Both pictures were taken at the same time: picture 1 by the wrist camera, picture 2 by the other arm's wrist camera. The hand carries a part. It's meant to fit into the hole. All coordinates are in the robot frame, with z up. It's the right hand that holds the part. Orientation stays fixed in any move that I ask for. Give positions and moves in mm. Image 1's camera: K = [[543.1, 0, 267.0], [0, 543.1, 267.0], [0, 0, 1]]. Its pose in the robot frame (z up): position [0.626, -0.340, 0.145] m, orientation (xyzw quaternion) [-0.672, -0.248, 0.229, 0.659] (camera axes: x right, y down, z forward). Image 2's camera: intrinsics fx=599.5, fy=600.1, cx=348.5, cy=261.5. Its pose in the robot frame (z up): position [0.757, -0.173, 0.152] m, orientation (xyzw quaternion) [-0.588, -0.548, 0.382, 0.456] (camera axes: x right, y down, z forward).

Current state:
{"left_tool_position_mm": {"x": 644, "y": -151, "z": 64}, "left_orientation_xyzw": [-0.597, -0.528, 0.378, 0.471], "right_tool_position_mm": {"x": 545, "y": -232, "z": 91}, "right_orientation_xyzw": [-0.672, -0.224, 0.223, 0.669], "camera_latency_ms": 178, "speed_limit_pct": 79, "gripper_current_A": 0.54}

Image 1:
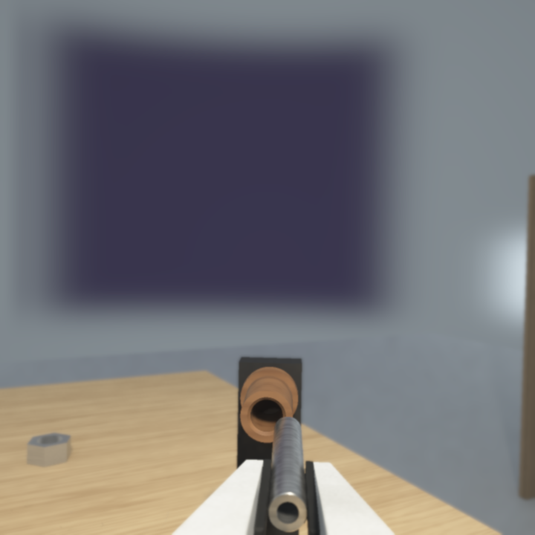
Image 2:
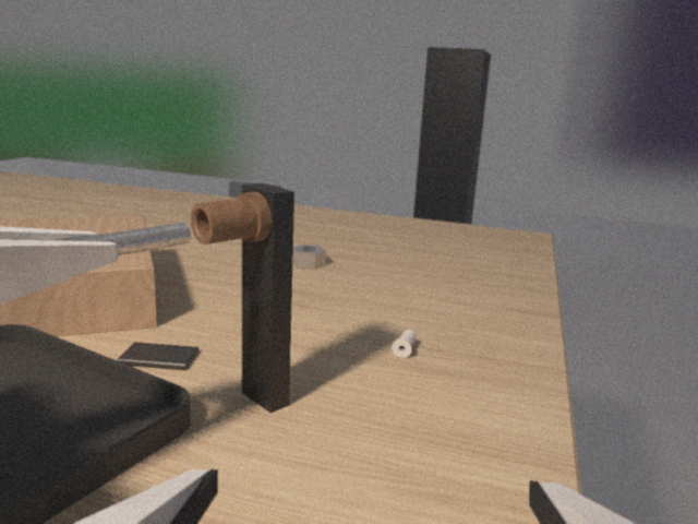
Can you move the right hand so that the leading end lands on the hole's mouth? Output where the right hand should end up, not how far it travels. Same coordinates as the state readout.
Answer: {"x": 533, "y": -228, "z": 92}
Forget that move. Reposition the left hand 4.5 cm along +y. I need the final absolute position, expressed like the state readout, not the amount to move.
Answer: {"x": 644, "y": -106, "z": 64}
